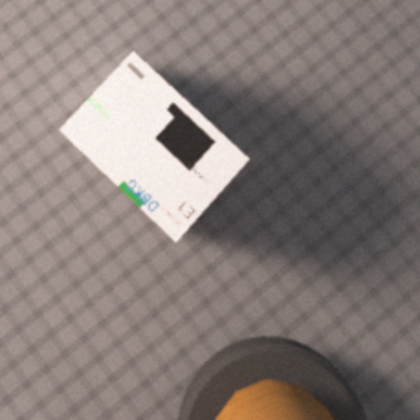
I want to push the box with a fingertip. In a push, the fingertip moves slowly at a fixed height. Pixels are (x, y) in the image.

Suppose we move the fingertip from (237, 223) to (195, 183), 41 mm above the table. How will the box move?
It slides along with almost no turn.
